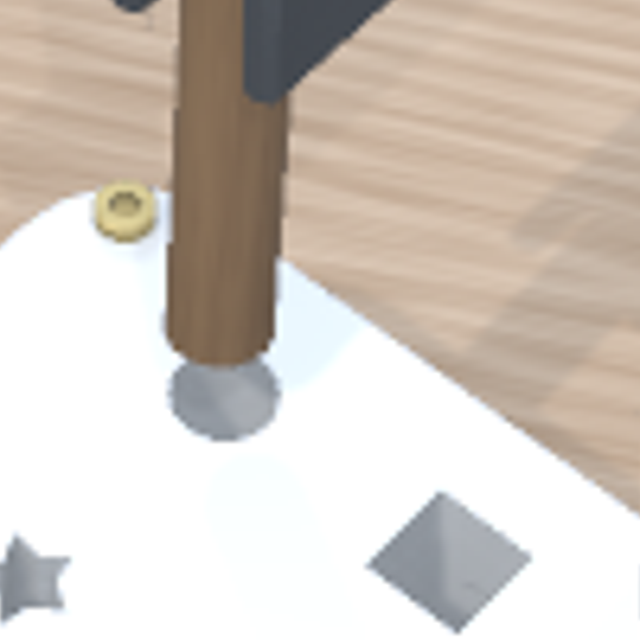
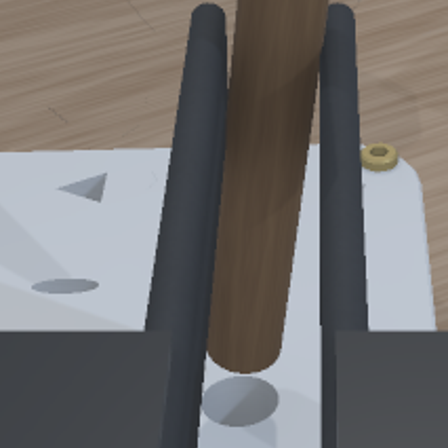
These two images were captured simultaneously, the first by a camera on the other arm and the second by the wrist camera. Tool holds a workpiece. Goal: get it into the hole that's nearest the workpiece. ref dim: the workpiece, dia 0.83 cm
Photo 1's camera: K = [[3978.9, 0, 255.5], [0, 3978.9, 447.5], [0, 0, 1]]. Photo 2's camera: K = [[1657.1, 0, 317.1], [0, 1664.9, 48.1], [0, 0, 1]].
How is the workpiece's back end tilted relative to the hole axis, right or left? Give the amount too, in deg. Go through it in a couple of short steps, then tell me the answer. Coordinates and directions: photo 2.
Tip at (242, 346)
30 mm back along its center line: (266, 140)
If it were straight, that would be at (227, 105)
The difference has a component of 36.2 px right
At about 10.13 px/mm, that's 36.2 / 10.13 = 3.6 mm
Its back end leans asin(3.6 / 30) = 7° that way, so its tip points left
So: 7° right
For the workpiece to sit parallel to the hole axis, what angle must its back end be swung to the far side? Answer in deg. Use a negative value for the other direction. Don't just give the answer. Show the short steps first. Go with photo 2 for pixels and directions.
If it were straight, the workpiece would be seen about 52° from end-on
It's seen about 41° from end-on
Its back end leans 52 - 41 = 11° to the near side, so its tip points to the far side
So: +11
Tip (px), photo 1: (219, 334)
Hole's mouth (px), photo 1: (224, 394)
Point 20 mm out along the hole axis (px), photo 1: (230, 240)
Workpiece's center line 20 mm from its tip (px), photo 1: (231, 127)
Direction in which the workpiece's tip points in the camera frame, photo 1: [-0.05, 0.73, 0.69]
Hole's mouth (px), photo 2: (240, 400)
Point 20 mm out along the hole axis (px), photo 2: (230, 250)
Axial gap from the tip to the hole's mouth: 7.4 mm
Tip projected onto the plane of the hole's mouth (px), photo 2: (246, 400)
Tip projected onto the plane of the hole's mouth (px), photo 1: (217, 389)
